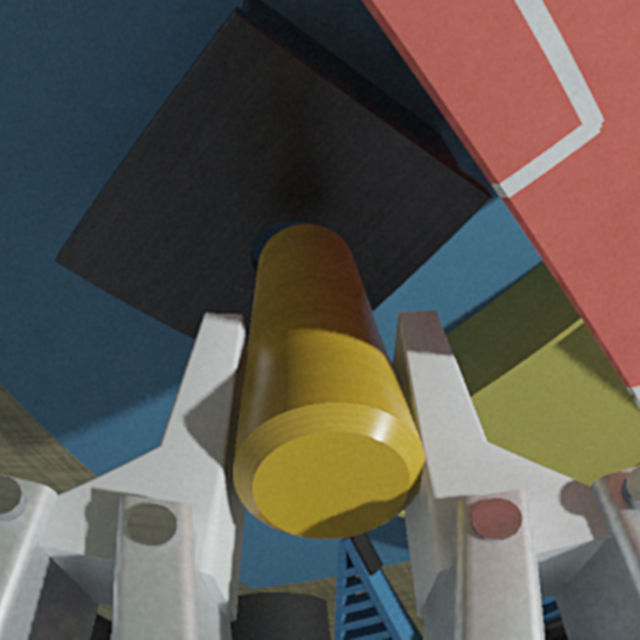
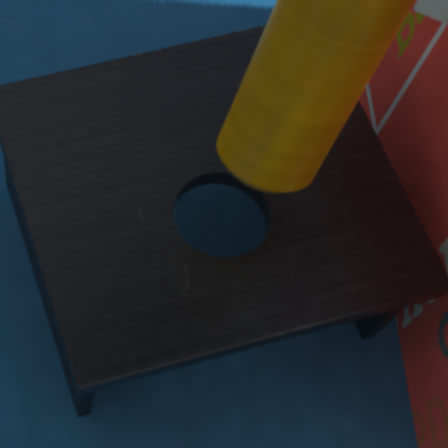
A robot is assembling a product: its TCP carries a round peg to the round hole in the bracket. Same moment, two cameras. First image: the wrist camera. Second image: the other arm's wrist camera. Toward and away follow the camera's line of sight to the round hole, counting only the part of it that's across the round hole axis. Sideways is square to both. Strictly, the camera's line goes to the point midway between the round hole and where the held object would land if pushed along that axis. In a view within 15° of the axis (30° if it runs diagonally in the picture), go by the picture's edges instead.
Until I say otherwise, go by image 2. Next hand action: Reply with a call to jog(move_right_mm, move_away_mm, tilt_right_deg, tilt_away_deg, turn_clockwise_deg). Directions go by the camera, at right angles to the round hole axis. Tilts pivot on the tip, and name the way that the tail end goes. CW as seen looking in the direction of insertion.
jog(-3.5, -5.5, -3, -20, 0)
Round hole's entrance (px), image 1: [293, 255]
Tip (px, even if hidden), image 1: [305, 265]
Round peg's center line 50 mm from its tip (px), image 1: [320, 396]
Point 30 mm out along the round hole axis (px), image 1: [300, 353]
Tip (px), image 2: [261, 165]
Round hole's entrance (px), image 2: [221, 213]
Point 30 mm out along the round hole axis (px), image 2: [259, 118]
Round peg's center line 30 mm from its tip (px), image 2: [336, 16]
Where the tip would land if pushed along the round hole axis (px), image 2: [247, 198]
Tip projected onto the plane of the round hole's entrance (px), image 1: [302, 233]
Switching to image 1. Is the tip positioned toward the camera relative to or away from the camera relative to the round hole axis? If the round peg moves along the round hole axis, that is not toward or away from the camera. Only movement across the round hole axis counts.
Toward
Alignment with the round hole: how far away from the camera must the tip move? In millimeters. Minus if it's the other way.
+6
